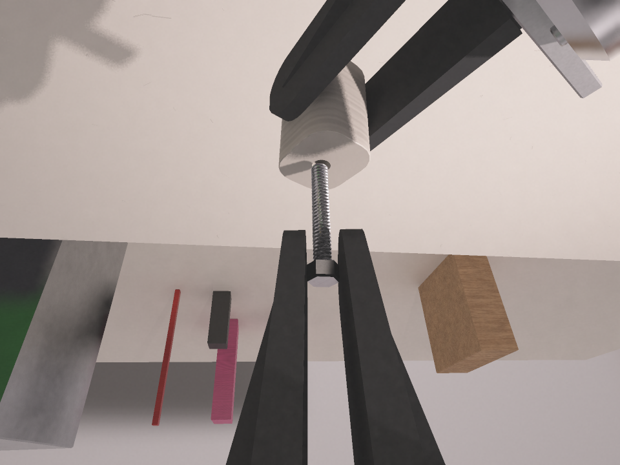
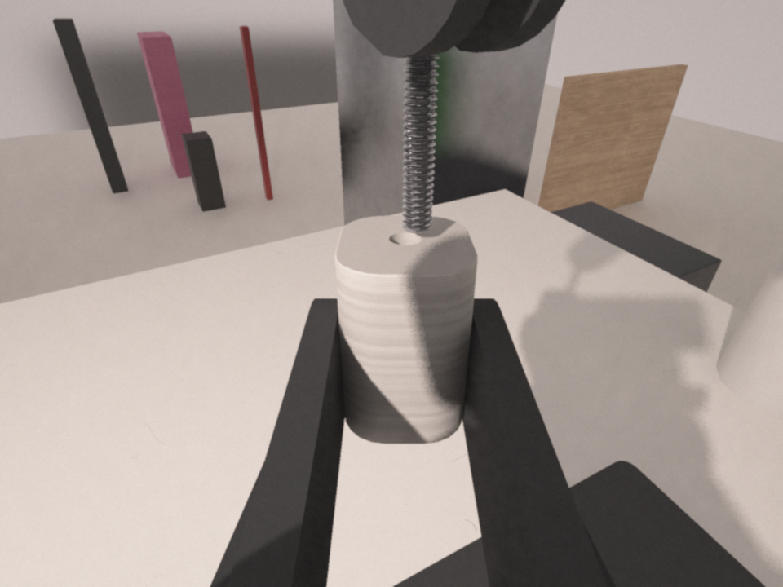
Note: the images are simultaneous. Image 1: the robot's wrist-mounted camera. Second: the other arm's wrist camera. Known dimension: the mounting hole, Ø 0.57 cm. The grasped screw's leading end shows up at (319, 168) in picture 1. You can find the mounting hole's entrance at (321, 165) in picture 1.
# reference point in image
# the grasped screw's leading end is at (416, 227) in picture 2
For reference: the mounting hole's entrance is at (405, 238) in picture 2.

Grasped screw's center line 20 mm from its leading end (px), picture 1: (321, 226)
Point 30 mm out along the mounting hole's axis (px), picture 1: (320, 256)
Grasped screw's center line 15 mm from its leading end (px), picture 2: (419, 133)
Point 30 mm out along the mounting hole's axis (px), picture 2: (408, 37)
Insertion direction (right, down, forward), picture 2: [0.00, 0.88, 0.48]
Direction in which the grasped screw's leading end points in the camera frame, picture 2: [0.00, 0.86, 0.52]
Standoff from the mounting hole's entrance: 3 mm
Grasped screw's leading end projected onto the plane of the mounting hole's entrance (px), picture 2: (416, 241)
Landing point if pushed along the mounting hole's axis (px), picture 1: (319, 161)
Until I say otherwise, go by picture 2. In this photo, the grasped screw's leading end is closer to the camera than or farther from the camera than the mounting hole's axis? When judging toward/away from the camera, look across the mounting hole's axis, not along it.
Closer
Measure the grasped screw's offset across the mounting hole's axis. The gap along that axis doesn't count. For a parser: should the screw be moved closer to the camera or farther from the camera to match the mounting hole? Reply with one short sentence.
It should be moved farther from the camera.
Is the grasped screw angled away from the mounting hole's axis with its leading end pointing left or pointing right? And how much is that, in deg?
0 deg
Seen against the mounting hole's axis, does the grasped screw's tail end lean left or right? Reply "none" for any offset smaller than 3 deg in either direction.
none
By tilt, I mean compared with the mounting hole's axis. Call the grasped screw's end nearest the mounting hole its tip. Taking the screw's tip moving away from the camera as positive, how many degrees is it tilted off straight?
3°
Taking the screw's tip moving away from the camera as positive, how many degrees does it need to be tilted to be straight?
-3°
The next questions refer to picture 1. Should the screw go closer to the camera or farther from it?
Farther
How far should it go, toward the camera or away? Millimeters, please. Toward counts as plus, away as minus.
-2 mm
